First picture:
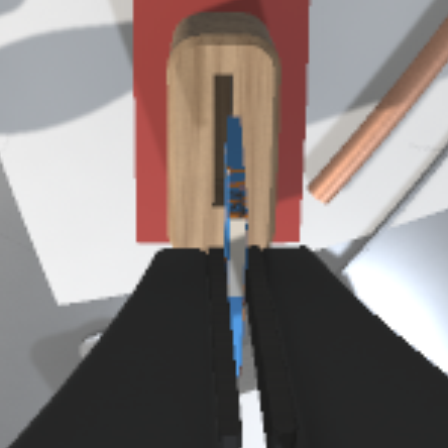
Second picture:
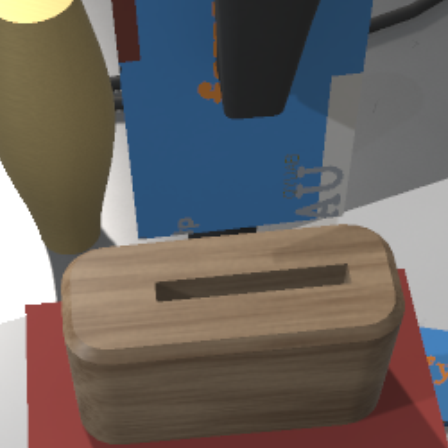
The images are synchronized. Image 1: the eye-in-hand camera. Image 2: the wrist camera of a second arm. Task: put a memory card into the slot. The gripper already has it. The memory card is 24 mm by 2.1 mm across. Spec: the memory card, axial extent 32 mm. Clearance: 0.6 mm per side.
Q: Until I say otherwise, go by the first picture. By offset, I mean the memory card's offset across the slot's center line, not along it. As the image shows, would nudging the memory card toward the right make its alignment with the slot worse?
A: Yes

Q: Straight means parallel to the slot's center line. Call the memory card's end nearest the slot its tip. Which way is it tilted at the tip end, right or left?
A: right

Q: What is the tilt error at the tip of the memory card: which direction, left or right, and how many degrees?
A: Right, 2°

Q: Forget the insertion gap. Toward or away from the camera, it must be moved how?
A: Toward the camera

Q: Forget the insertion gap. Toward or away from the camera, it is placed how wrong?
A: Too far away from the camera

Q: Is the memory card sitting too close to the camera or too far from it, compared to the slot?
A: Too far
